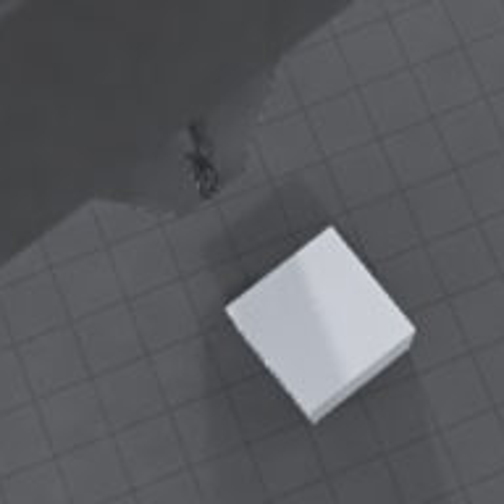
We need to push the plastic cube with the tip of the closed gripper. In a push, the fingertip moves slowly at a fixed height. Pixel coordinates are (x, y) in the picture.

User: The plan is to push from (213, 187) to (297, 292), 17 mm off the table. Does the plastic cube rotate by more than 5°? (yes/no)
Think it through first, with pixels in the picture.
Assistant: In the picture, it goes mostly down.
The center of mass is at (321, 329).
The push's line passes through the center of mass.
Pushing down, through the center of mass, slides it with almost no turn.
Answer: no
